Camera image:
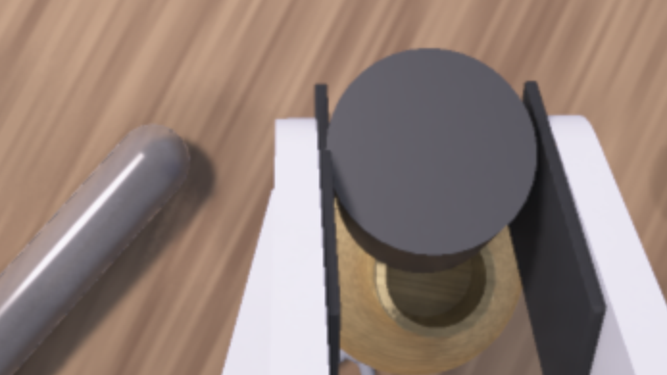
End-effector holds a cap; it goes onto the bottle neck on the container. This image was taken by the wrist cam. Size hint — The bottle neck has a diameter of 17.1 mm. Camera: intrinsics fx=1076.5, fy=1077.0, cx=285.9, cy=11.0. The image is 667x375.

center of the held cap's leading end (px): (419,185)
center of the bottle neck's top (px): (435,275)
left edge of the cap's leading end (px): (334,186)
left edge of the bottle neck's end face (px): (373,275)
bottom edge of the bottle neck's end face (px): (437,339)
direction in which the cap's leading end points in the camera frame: [0.07, 0.30, 0.95]

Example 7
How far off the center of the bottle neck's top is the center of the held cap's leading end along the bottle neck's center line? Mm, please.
Hard to tell when looking along the axis: about 0 to 10 mm. A look from the side would help.
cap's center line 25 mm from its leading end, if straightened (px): (447,189)
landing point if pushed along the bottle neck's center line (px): (414,185)

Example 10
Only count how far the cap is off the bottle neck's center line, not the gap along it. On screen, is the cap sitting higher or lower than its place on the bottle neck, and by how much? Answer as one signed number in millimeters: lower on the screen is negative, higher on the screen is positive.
+12.3 mm

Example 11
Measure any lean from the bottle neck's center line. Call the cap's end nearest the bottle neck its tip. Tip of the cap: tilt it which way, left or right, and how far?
4° to the left

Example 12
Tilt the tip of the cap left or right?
Left

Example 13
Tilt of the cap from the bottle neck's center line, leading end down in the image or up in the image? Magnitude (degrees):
down, 9°

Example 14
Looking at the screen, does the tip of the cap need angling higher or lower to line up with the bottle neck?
Higher
